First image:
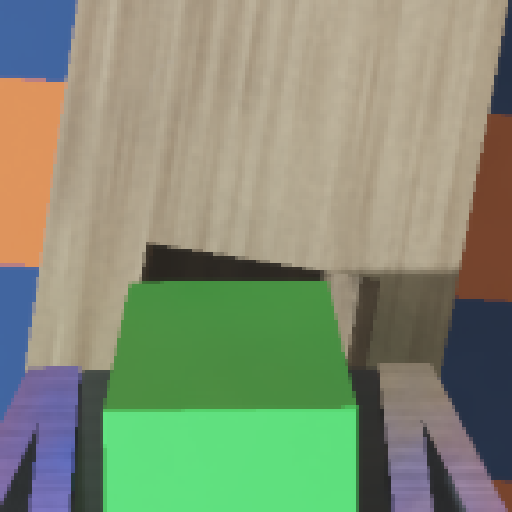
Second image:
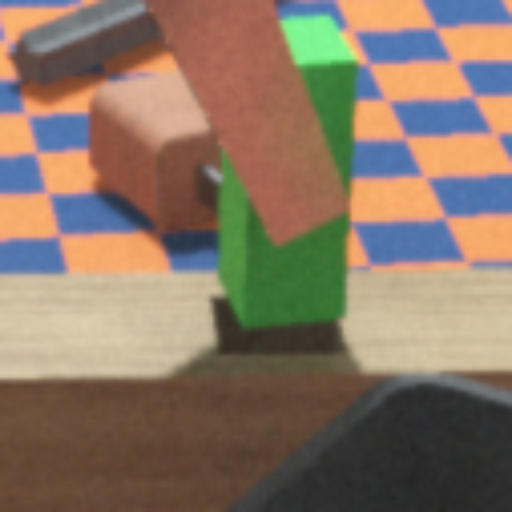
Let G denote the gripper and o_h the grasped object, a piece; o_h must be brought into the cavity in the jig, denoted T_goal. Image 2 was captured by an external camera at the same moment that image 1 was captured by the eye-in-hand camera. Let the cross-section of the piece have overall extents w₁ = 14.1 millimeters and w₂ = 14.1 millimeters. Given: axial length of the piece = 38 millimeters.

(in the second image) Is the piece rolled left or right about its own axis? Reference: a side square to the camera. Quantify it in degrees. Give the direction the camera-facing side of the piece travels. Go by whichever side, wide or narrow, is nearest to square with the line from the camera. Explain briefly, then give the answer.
Across its tip, its midline runs from x=230, y=303 to x=331, y=294
Square to the camera, that would run from x=229, y=296 to x=333, y=301
So it's rolled about 16° right
=> Right, 16 degrees
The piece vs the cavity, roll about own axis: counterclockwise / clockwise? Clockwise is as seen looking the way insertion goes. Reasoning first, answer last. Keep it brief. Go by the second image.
Across its tip, its midline runs from x=230, y=303 to x=331, y=294
Matched to the cavity, that would run from x=229, y=299 to x=333, y=298
So it's rolled about 10° counterclockwise
=> Counterclockwise
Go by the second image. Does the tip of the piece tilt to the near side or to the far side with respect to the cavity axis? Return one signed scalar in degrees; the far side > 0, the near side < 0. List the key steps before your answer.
Tip at x=281, y=298
30 mm back along its center line: x=289, y=96
If it were straight, that would be at x=288, y=94
The difference has a component of 2.0 px to the near side
At about 3.09 px/mm, that's 2.0 / 3.09 = 0.6 mm
Its rear end leans asin(0.6 / 30) = 1° that way, so its tip points to the far side
=> 1
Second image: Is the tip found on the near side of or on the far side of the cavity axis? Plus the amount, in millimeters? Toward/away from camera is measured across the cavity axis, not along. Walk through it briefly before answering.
The second image: tip at x=281, y=298, cavity at x=277, y=324
The first image: tip at x=229, y=377, cavity at x=245, y=375
Let g be the gap along the axis, d the offset away from the second image's camera, and s the offset to the right in the second image
s ≈ 0.3 mm
In the second image it looks 3.4 mm out along the axis: 0.89 g + 0.46 d = 3.4
In the first image it looks -1.1 mm across the axis (right is positive): -0.98 d + 0.21 s = -1.1
Solving: g = 3.2 mm, d = 1.2 mm
=> Far side, 1.2 mm
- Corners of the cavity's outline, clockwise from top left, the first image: x=146, y=242, x=381, y=279, x=341, y=505, x=111, y=469
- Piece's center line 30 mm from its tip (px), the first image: x=230, y=492
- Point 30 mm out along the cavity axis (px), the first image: x=238, y=486
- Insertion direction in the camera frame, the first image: [0.01, -0.22, 0.97]
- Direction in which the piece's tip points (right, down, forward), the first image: [-0.01, -0.22, 0.97]
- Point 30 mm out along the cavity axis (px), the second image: x=284, y=121
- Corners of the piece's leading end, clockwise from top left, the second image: x=218, y=279, x=317, y=270, x=345, y=318, x=243, y=328
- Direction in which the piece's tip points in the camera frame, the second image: [-0.06, 0.86, 0.51]
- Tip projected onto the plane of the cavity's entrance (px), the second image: x=280, y=320
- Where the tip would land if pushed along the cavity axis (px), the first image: x=230, y=367
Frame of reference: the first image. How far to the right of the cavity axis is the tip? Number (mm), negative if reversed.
-1.1
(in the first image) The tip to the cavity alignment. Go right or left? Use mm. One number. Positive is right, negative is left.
1.1
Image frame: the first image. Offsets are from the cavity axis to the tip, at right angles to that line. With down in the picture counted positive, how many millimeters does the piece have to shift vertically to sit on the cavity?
0.7 mm
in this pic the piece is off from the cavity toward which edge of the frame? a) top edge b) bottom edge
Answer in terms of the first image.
a
